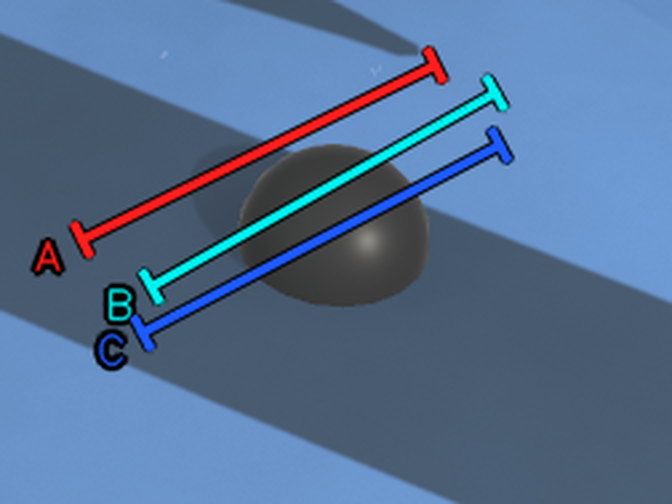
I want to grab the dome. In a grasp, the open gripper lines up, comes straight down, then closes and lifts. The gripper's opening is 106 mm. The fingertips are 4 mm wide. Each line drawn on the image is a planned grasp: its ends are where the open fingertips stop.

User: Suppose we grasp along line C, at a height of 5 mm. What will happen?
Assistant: It's held firmly, and lifts cleanly.
